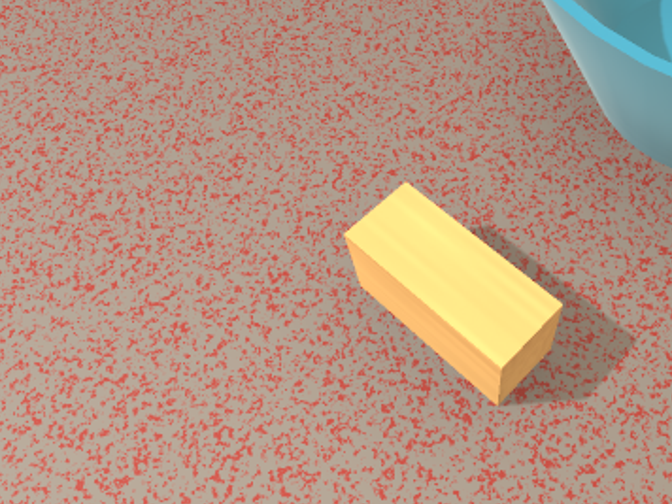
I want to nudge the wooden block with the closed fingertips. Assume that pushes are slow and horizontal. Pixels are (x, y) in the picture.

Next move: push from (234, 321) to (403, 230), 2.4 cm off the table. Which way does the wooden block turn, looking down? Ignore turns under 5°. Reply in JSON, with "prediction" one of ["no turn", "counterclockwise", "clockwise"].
{"prediction": "clockwise"}
